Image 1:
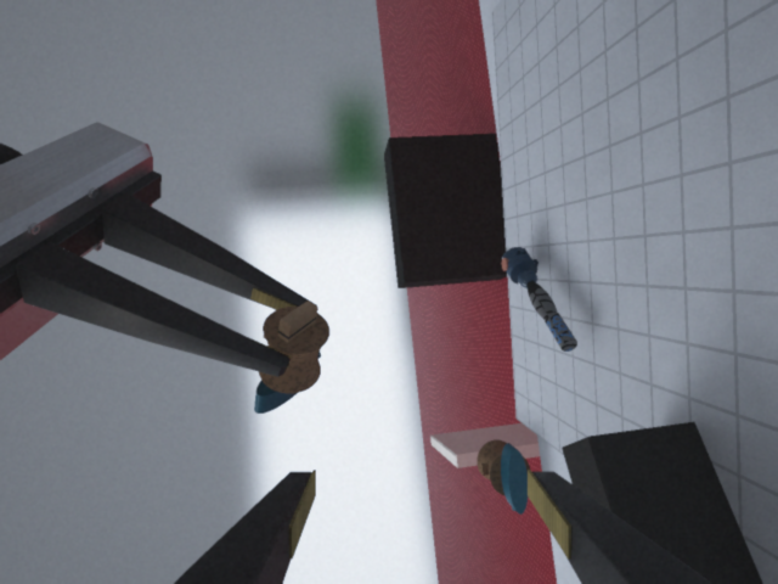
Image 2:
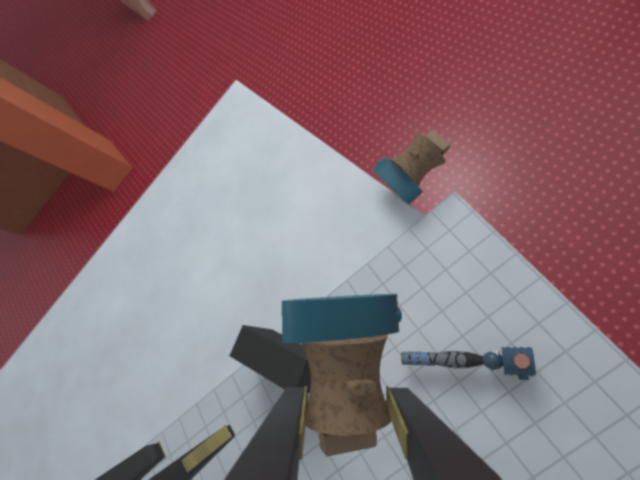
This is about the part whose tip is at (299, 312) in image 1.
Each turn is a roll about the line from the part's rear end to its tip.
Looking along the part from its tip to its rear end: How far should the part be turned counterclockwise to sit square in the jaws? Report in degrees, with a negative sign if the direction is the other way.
19.1

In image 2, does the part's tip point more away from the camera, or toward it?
away

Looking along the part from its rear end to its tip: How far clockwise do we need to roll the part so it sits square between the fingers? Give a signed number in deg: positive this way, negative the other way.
19.1
